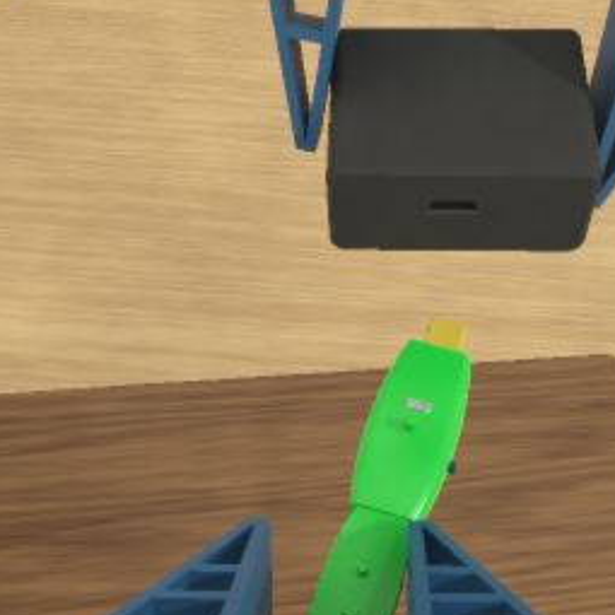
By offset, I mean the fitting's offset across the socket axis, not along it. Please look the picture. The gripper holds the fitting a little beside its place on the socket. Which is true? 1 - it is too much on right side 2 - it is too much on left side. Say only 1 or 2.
2
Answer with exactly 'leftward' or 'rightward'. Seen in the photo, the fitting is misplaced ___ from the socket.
leftward
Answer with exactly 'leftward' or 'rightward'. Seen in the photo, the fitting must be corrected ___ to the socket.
rightward
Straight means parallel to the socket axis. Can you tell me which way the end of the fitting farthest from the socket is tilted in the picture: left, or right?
Left
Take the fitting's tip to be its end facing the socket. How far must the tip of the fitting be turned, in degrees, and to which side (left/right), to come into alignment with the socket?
17 degrees, left
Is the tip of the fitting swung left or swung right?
It's swung right.
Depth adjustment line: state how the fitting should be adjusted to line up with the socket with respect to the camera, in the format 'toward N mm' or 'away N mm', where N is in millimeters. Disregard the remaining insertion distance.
toward 19 mm
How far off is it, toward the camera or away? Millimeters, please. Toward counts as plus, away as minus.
-19 mm
